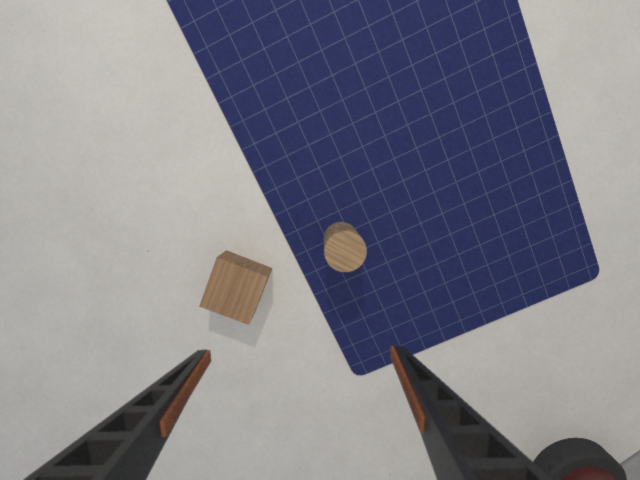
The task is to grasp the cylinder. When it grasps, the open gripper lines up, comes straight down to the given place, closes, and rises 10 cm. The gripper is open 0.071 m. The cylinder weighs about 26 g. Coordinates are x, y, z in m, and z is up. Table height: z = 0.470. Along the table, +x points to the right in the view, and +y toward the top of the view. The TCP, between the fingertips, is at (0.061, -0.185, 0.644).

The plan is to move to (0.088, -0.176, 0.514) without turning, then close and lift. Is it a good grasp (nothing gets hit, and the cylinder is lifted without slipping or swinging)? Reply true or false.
true

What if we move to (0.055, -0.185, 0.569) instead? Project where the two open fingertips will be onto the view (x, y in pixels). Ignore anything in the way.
(243, 289) and (354, 287)

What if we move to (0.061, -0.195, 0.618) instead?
(231, 343) and (377, 340)

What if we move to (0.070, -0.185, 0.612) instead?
(252, 319) and (394, 316)

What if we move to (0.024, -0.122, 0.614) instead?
(144, 190) and (301, 187)

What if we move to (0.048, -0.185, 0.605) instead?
(213, 313) and (349, 310)

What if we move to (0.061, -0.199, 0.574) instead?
(251, 312) and (364, 310)

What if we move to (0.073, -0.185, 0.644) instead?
(241, 355) and (421, 351)

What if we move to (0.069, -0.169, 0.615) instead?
(247, 289) and (396, 286)
